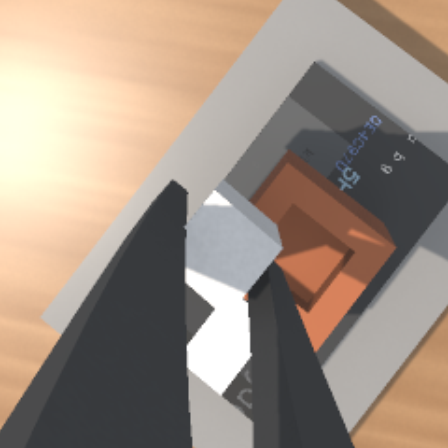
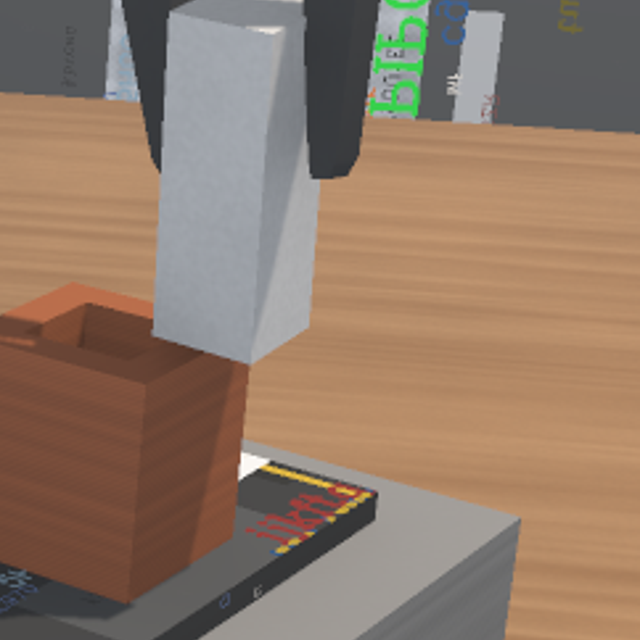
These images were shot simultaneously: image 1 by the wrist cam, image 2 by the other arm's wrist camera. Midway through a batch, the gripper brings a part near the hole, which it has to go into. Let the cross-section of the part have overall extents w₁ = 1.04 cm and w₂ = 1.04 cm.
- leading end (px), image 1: [227, 229]
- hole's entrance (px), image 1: [300, 258]
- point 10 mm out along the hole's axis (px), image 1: [300, 272]
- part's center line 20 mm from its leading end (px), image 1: [223, 243]
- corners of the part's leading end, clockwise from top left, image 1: [222, 179], [276, 225], [232, 280], [178, 233]
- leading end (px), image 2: [230, 331]
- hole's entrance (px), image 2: [107, 330]
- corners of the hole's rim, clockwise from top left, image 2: [22, 332], [87, 302], [191, 329], [129, 361]
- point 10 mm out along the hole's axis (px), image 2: [115, 230]
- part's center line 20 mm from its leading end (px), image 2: [243, 130]
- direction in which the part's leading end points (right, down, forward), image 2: [0.03, 0.90, 0.43]
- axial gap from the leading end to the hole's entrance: 1.8 mm
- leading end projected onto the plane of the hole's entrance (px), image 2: [228, 349]
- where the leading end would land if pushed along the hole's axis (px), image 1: [228, 227]

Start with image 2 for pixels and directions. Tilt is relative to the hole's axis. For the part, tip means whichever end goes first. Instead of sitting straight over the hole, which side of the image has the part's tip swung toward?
Right

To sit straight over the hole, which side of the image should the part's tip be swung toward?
Left

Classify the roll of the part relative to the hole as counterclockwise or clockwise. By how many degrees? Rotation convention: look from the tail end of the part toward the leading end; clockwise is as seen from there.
2° clockwise

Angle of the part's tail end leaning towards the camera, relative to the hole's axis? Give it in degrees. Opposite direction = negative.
5

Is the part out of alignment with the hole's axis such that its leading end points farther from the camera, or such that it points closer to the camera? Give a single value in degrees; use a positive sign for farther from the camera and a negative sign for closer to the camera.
5

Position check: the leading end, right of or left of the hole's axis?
right

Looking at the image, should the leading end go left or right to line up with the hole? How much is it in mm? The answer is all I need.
11.3 mm left

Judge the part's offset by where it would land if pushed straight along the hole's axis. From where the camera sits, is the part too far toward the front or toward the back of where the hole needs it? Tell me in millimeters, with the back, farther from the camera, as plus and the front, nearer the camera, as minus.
-2.5 mm

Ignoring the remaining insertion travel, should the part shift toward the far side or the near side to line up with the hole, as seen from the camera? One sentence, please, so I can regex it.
It should shift toward the far side.
